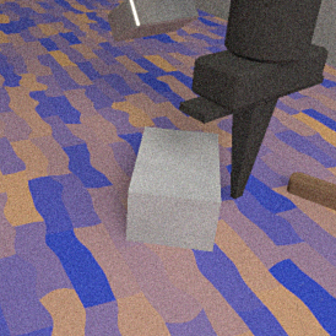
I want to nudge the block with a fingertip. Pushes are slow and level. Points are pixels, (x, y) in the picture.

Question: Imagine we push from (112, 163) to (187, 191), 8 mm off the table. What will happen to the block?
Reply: It slides, and turns clockwise by about 35° (seen from above).
